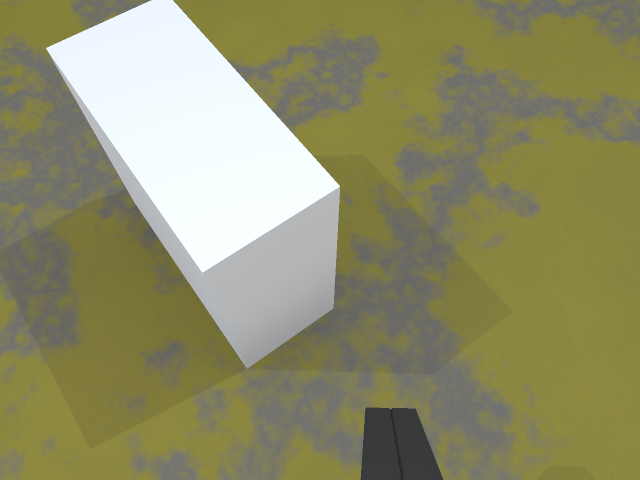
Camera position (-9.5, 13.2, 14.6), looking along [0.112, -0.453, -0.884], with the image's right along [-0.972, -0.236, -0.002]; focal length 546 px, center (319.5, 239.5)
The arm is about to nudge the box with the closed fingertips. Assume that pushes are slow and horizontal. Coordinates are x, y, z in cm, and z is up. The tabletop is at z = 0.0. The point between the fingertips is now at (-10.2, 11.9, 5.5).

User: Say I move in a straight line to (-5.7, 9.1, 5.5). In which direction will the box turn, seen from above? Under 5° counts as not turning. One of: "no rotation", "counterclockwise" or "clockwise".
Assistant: clockwise

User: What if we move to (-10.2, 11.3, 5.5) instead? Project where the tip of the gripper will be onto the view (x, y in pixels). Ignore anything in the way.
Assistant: (392, 410)
